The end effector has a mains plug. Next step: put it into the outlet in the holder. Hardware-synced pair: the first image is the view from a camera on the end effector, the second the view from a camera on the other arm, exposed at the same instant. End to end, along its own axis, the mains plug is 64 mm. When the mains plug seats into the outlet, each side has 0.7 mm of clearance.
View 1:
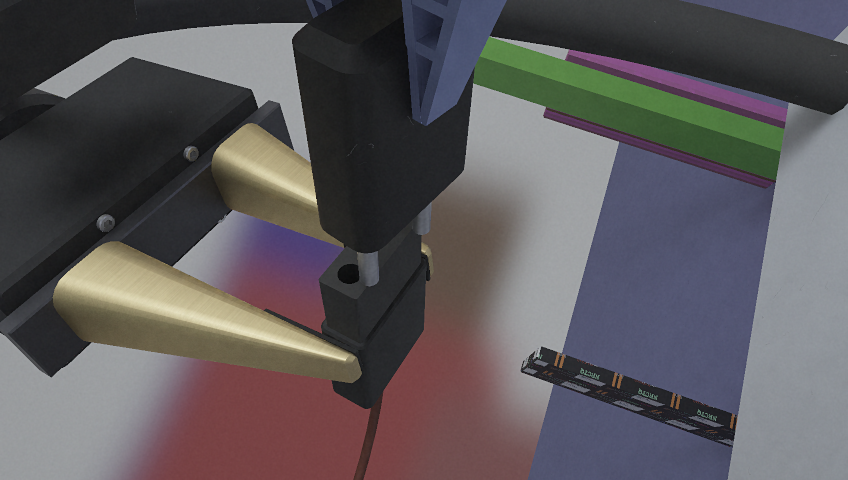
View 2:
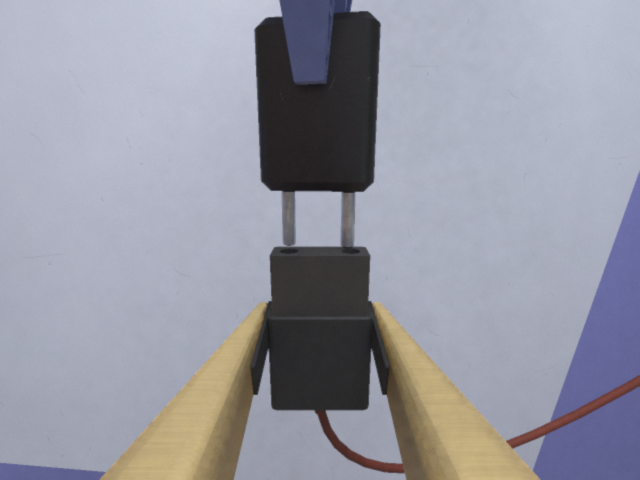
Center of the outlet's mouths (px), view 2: (320, 251)
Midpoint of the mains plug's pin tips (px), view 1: (396, 253)
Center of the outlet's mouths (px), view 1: (372, 245)
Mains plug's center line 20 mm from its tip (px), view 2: (317, 183)
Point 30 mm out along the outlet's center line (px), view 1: (366, 149)
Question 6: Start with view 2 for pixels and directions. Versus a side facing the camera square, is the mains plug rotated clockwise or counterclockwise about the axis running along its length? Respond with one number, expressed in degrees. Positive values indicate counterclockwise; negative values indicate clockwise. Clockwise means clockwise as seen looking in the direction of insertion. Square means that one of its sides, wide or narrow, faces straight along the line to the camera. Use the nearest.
-8
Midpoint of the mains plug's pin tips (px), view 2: (317, 245)
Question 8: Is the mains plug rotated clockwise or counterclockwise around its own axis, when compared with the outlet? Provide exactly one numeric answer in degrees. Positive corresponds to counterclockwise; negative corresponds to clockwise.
-8
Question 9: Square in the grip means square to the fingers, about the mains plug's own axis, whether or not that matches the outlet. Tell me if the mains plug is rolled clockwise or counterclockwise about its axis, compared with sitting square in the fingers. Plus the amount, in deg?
4 deg counterclockwise
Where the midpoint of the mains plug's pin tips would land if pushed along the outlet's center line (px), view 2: (317, 246)
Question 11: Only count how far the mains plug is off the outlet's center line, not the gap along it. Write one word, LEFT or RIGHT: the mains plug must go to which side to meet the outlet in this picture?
RIGHT
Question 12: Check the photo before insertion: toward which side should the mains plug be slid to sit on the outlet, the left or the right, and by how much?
The right, 0.6 mm
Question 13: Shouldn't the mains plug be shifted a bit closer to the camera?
Yes
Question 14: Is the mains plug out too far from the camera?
Yes
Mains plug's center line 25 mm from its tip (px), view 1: (395, 176)
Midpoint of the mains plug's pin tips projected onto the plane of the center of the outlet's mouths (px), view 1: (396, 254)
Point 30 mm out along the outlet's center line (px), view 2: (320, 149)
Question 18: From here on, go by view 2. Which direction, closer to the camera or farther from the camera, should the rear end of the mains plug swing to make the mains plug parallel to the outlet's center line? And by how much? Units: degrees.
0 deg
